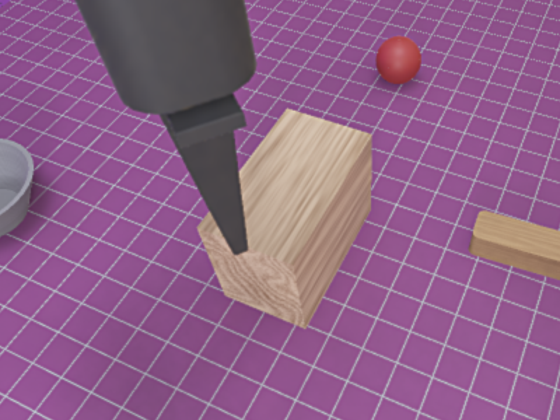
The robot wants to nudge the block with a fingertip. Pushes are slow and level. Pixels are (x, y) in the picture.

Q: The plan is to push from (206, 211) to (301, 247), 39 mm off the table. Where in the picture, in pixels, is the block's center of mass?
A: (296, 217)

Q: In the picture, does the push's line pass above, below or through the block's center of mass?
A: Below it

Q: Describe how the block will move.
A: It slides, and turns counterclockwise by about 40° (seen from above).
